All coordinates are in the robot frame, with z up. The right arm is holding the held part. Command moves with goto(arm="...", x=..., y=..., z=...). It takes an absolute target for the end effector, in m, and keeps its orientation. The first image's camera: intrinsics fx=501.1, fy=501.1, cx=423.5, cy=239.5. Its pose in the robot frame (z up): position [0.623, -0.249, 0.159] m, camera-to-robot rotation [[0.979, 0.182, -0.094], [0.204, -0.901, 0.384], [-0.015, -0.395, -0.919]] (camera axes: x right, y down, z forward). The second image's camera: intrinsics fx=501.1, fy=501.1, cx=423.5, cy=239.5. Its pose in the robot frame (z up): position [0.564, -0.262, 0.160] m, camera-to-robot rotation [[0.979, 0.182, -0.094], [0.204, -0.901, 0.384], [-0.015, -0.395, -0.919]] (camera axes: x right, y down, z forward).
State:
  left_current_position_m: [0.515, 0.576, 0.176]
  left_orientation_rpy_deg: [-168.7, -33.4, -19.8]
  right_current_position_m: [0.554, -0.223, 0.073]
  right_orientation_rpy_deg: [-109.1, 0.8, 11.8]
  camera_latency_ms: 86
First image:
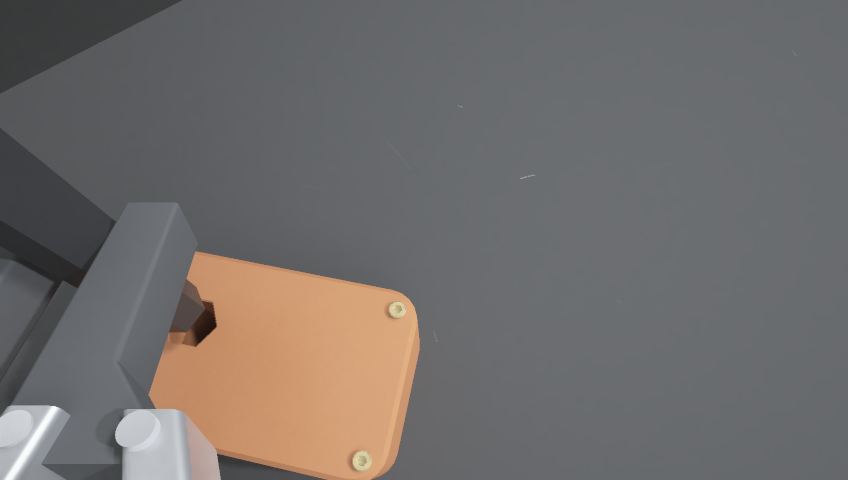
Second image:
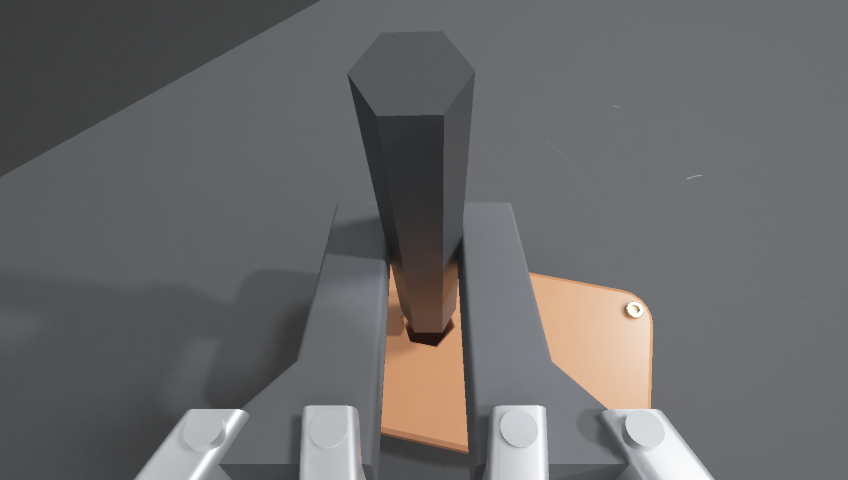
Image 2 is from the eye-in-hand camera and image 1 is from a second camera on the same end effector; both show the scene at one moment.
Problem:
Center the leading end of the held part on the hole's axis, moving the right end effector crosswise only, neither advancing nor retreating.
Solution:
goto(arm="right", x=0.554, y=-0.224, z=0.073)
